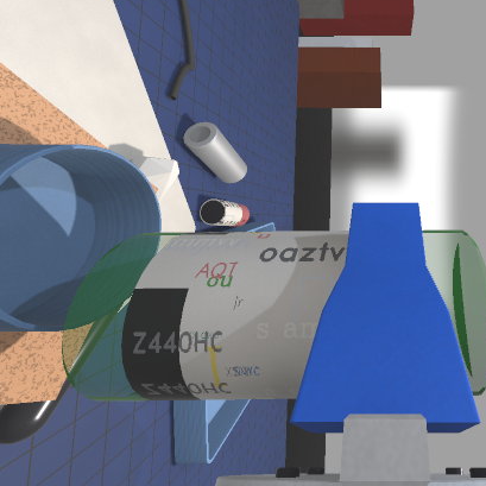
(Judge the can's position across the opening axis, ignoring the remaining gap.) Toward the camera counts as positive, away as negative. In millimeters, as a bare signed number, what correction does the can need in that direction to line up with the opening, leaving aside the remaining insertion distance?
11.7
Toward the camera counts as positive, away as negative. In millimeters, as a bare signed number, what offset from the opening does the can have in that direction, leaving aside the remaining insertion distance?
-11.7
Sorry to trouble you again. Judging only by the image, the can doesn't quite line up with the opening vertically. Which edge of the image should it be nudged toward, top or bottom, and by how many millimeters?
Top, 24.7 mm
